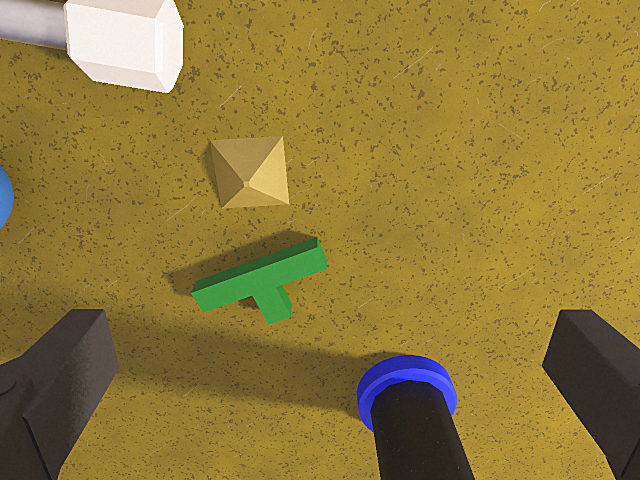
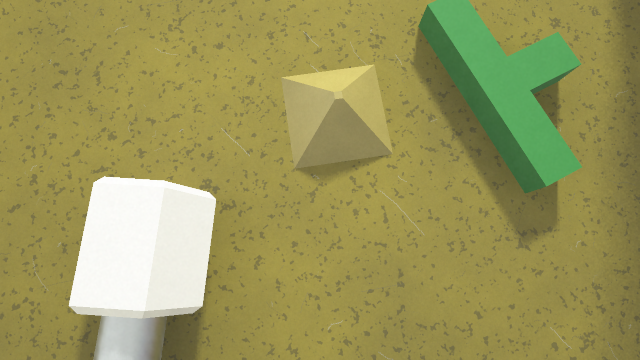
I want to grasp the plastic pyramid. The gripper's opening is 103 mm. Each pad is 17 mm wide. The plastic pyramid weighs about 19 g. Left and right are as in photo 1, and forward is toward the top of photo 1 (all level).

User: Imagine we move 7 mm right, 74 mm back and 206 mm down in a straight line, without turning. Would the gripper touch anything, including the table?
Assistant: No.
